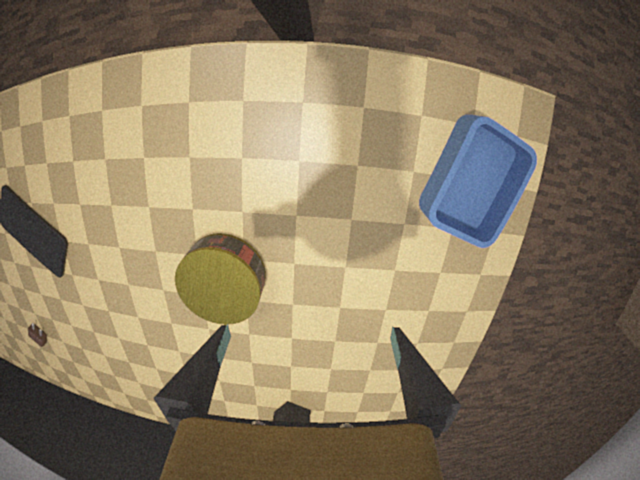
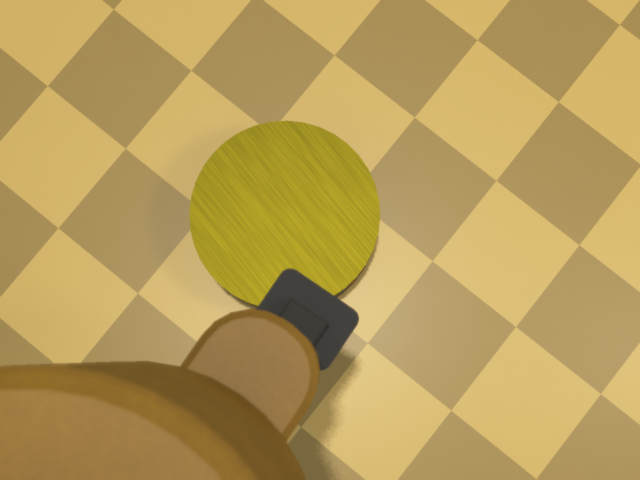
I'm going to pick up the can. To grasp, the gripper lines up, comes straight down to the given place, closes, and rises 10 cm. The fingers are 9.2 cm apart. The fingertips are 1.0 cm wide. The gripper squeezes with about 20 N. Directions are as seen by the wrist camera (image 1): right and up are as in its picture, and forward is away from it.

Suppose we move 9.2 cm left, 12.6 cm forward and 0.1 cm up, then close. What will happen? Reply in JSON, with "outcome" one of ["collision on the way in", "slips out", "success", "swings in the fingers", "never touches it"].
{"outcome": "success"}
